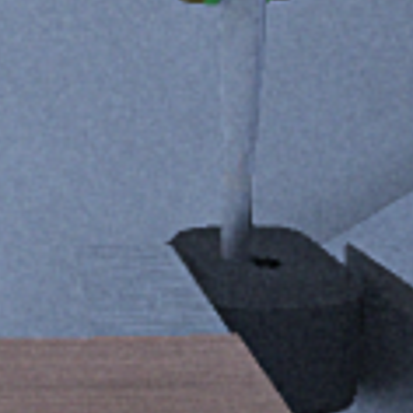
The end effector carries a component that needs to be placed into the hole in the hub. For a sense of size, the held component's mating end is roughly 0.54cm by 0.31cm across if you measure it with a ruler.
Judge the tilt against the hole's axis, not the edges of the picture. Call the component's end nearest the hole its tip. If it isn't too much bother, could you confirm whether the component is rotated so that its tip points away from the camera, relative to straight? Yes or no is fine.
Yes

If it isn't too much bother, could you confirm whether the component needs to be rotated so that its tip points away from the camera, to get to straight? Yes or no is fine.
No

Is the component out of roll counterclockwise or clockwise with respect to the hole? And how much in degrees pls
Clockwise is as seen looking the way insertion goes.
Hard to tell from this view: somewhere between 10.0° clockwise and 27.0° counterclockwise. I'd look again from closer, or from another side.
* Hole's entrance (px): (266, 261)
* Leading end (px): (234, 258)
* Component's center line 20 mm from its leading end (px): (240, 95)
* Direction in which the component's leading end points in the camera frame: [0.02, 0.99, 0.17]

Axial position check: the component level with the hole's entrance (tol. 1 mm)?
Yes
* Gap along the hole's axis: 0.3 mm
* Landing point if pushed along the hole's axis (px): (234, 260)
